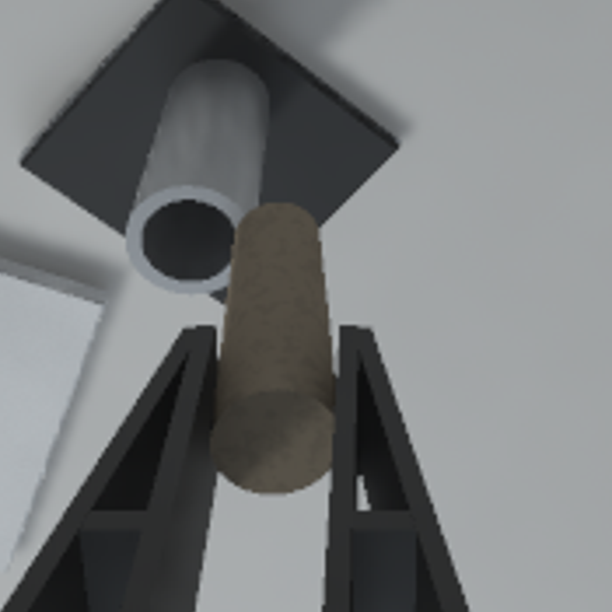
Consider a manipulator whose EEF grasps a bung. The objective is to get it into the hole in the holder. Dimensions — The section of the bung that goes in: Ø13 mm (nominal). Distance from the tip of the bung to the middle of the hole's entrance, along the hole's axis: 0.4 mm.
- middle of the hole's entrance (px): (189, 241)
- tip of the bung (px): (277, 239)
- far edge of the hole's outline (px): (184, 281)
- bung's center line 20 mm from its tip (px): (276, 333)
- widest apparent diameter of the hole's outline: 97 px
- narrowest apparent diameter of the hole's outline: 82 px
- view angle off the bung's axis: 33°
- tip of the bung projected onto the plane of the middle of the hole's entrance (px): (277, 237)
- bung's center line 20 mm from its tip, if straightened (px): (269, 335)
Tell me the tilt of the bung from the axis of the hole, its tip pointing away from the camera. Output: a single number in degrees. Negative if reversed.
1
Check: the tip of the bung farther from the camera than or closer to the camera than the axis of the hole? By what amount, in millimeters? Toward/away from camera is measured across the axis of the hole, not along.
2.4 mm closer
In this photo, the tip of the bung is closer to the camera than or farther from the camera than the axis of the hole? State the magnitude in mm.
2.4 mm closer
